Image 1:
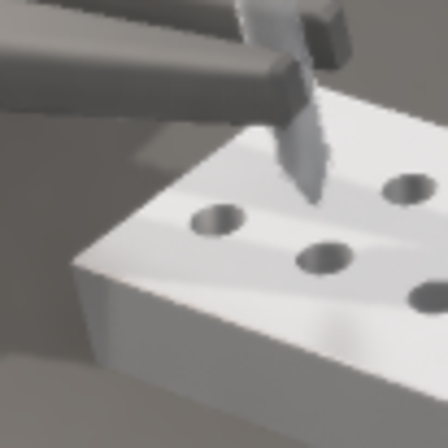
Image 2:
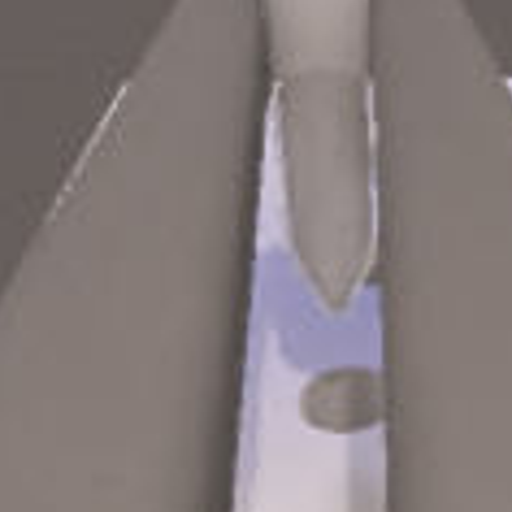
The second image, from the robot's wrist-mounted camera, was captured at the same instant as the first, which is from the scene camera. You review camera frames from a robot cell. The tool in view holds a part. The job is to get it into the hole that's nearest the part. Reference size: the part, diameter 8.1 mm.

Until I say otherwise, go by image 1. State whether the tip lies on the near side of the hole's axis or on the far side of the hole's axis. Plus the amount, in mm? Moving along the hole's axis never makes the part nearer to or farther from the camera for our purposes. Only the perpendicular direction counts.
Near side, 0.1 mm
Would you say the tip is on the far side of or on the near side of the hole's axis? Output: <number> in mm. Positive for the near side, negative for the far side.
0.1
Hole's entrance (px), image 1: (325, 258)
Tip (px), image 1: (316, 205)
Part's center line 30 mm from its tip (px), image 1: (271, 26)
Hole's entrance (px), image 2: (347, 398)
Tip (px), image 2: (336, 311)
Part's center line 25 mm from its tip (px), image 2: (319, 51)
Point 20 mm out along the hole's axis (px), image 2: (323, 204)
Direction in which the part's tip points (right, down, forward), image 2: [0.04, 0.89, 0.46]
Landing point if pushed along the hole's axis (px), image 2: (347, 397)
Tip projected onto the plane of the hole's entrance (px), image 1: (326, 258)
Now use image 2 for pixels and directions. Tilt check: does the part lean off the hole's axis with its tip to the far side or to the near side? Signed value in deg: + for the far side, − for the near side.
2
